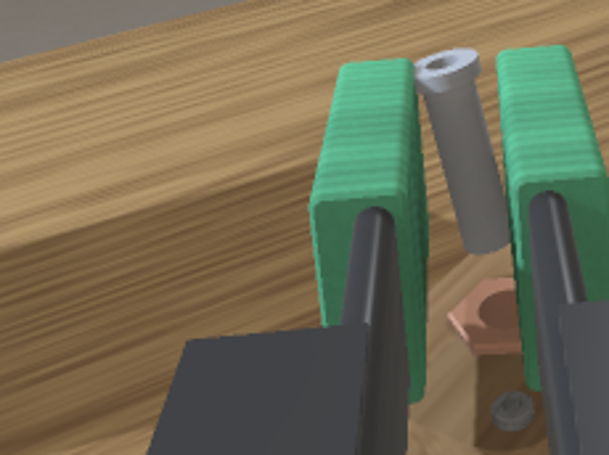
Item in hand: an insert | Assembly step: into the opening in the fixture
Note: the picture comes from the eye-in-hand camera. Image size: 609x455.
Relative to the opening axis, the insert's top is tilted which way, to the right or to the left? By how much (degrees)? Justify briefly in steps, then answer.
Lower end at (489, 239)
20 mm back along its center line: (449, 88)
If it were straight, that would be at (470, 88)
The difference has a component of 21.5 px to the left
At about 8.27 px/mm, that's 21.5 / 8.27 = 2.6 mm
Its top leans asin(2.6 / 20) = 7° that way, so its lower end points to the right
=> Left, 7 degrees
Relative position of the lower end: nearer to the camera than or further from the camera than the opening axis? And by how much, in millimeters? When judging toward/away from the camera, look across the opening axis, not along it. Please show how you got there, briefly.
Lower end at (489, 239), opening at (508, 308)
Gap along the axis ≈ 8.1 mm
Pushed straight in, it lands at (496, 298)
Its miss has a component of 11.3 px further from the camera
Scale that way ≈ 4.99 px/mm
Offset = 11.3 / 4.99 = 2.3 mm
=> Further, 2.3 mm
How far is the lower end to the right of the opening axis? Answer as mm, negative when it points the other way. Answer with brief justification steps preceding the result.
Lower end at (489, 239), opening at (508, 308)
Gap along the axis ≈ 8.1 mm
Pushed straight in, it lands at (496, 298)
Its miss has a component of 10.6 px to the left
Scale that way ≈ 8.07 px/mm
Offset = 10.6 / 8.07 = 1.3 mm
=> -1.3
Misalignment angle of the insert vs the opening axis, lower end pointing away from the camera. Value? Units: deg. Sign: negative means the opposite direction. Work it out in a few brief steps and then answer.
Lower end at (489, 239)
20 mm back along its center line: (449, 88)
If it were straight, that would be at (470, 88)
The difference has a component of 4.9 px further from the camera
At about 3.38 px/mm, that's 4.9 / 3.38 = 1.4 mm
Its top leans asin(1.4 / 20) = 4° that way, so its lower end points nearer to the camera
=> -4
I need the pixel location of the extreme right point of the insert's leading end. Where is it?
(515, 232)
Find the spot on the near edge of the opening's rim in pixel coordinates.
(511, 328)
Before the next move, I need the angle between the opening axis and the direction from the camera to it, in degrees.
55 degrees
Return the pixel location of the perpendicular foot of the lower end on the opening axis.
(501, 248)
